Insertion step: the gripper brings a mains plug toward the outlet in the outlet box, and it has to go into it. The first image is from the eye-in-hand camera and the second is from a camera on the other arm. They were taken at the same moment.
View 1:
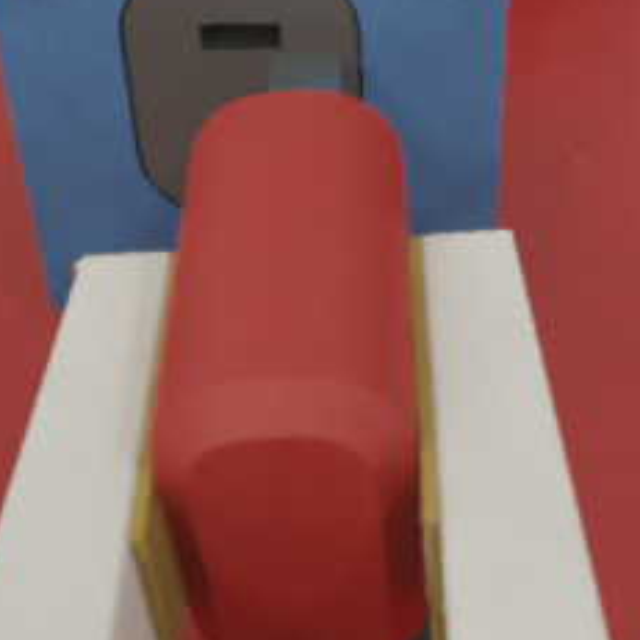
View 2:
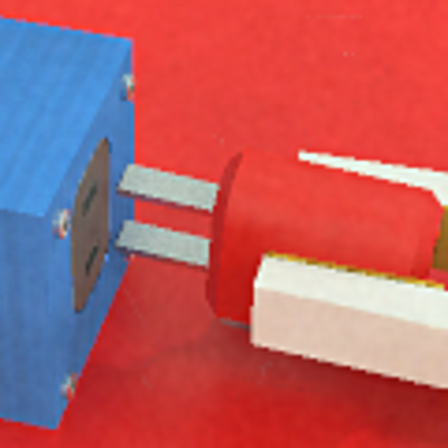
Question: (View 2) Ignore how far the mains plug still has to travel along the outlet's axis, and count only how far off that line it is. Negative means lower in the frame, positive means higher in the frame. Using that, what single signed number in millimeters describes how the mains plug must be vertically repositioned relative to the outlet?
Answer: -4.0 mm
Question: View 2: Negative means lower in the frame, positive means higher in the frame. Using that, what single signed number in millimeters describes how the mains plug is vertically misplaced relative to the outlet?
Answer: +4.0 mm
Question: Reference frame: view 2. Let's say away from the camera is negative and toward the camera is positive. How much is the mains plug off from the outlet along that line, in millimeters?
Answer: -5.2 mm
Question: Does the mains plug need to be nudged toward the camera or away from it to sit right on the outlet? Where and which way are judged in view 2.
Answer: Toward it
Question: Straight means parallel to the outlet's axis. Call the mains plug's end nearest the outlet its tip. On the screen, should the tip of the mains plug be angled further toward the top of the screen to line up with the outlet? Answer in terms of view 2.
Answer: No
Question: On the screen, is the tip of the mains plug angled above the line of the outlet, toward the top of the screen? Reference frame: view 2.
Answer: Yes
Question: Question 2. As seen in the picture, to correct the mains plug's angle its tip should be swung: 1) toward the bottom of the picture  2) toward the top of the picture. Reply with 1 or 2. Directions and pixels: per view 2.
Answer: 1
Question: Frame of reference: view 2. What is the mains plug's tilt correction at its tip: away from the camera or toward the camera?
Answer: The tip needs 2° away from the camera.
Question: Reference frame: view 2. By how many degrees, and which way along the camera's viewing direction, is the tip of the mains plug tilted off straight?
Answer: 2° toward the camera
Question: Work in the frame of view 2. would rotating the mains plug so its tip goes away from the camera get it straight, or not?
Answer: yes
